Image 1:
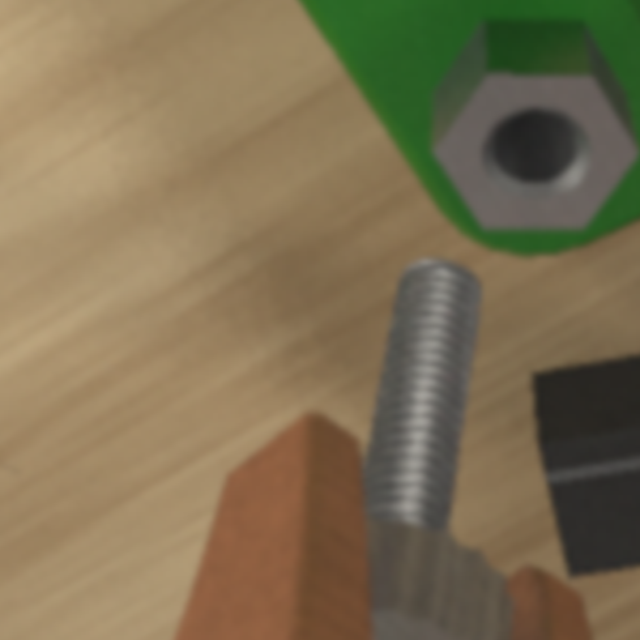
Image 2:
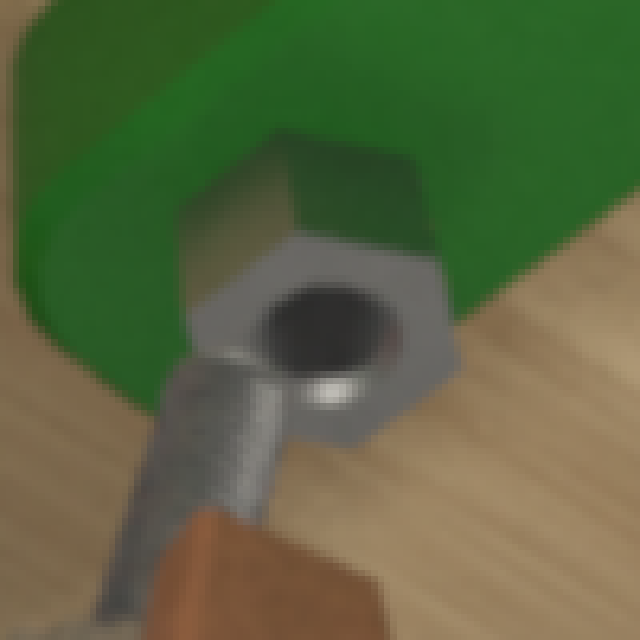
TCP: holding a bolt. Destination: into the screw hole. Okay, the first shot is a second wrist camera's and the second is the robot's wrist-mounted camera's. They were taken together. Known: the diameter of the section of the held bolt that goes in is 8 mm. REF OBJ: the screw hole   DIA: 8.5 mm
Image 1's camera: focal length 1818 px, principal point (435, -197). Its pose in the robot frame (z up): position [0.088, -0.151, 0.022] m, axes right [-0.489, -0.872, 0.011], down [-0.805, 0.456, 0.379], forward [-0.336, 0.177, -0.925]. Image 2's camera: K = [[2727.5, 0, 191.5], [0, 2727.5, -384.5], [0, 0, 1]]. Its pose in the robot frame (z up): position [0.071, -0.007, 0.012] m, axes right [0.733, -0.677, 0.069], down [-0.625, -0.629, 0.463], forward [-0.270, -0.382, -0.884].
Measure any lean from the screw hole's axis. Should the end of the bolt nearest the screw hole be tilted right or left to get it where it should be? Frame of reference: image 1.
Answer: left

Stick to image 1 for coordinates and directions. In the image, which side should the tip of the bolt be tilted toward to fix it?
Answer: Left

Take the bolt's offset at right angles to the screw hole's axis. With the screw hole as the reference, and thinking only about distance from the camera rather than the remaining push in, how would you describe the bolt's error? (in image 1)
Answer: Further from the camera than the target

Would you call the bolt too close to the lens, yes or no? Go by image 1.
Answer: No

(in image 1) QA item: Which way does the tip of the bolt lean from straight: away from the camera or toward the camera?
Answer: The tip leans 13° toward the camera.
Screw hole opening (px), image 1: (536, 153)
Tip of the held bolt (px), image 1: (440, 284)
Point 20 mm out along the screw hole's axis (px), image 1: (551, 282)
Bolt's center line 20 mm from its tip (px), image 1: (408, 479)
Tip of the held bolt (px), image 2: (229, 399)
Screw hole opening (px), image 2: (325, 344)
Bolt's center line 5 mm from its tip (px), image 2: (213, 452)
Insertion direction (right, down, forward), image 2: [-0.07, -0.46, 0.88]
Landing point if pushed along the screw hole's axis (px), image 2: (213, 258)
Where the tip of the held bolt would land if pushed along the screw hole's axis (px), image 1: (439, 202)
